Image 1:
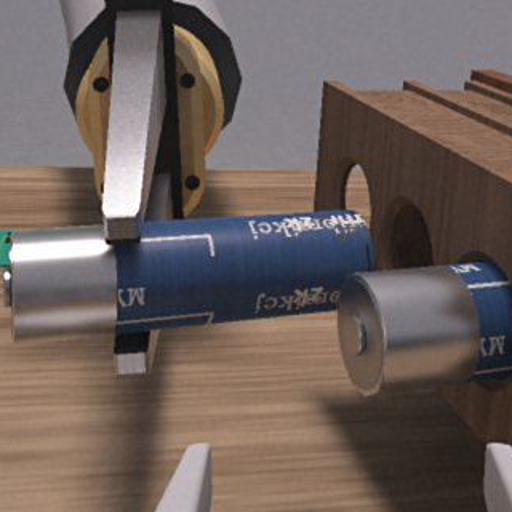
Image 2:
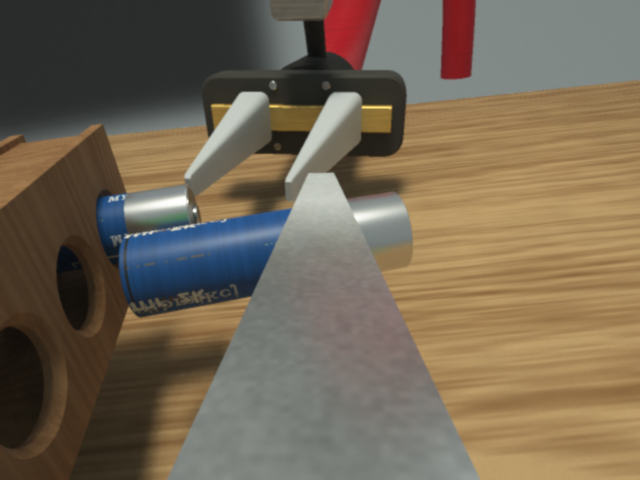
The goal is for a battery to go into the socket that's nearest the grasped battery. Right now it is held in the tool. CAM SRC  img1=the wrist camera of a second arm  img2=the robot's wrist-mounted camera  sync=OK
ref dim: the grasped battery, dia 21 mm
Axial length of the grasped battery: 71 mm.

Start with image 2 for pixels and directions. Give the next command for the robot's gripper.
It's lined up and straight, so guide it straight in.
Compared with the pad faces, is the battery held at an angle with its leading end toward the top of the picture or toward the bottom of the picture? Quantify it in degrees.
5° down
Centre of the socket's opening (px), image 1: [404, 253]
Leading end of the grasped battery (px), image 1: [355, 258]
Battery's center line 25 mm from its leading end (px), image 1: [244, 267]
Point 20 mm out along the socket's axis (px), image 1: [320, 260]
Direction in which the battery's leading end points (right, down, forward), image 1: [0.94, -0.01, 0.35]
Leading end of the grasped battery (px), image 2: [134, 276]
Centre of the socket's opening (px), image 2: [83, 285]
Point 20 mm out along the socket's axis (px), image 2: [166, 270]
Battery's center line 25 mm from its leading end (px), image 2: [233, 258]
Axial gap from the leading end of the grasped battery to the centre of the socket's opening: 12.0 mm
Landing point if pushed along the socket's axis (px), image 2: [84, 285]
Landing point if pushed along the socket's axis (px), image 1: [405, 254]
